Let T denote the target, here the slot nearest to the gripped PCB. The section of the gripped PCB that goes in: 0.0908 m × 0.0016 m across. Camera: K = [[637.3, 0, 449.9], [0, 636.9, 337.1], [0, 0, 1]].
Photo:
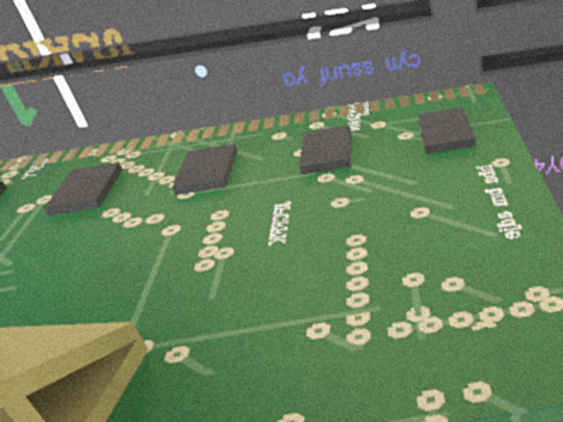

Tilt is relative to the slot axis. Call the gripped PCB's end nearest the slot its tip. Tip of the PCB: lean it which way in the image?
Right

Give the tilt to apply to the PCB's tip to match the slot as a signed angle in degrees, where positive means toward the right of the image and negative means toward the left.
+3°

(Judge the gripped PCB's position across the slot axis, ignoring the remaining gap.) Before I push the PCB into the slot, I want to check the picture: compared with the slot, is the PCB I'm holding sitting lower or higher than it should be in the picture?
higher

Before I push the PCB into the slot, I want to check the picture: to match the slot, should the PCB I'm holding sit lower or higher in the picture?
lower

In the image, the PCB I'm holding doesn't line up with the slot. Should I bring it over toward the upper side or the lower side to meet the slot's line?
lower

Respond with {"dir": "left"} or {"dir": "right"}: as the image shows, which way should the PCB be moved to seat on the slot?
{"dir": "left"}

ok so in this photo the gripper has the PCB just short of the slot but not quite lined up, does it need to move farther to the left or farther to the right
farther to the left
